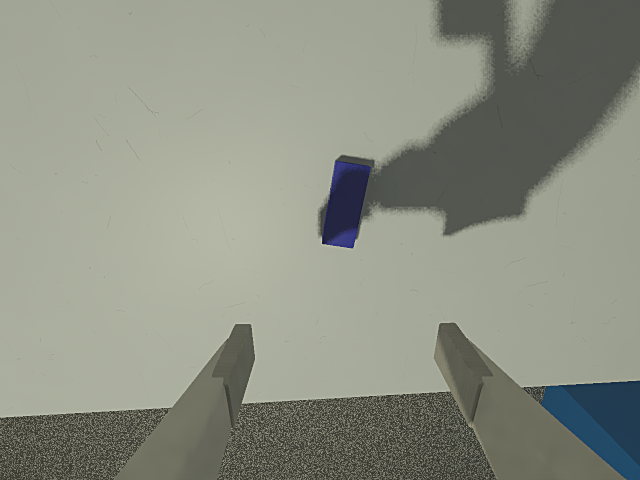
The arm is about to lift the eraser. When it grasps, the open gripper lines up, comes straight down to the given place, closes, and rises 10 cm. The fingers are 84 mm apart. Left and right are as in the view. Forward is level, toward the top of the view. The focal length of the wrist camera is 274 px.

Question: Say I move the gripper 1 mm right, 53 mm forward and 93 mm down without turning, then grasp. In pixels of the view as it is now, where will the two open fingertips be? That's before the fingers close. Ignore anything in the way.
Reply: (278, 191) and (396, 190)

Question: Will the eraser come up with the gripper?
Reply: Yes.

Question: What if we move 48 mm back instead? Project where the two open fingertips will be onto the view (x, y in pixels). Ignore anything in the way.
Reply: (261, 416) and (422, 415)

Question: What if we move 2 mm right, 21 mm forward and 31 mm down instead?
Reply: (268, 270) and (423, 269)

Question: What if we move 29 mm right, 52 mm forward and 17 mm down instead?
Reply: (317, 224) and (502, 222)
